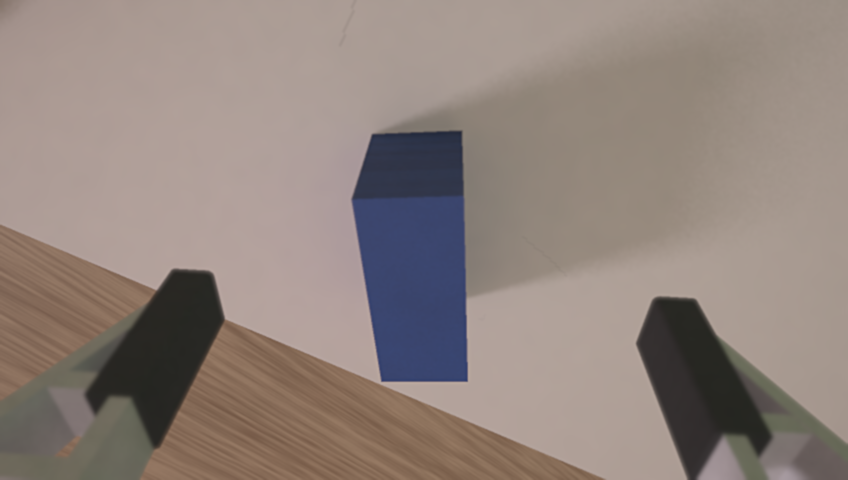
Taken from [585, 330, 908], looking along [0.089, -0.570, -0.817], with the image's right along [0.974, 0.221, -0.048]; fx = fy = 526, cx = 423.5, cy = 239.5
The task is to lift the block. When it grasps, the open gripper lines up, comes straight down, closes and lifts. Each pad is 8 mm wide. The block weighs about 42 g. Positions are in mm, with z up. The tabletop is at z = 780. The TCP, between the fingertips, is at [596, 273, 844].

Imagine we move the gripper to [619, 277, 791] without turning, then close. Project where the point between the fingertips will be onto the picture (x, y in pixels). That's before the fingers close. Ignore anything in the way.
[533, 165]

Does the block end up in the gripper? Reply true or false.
false
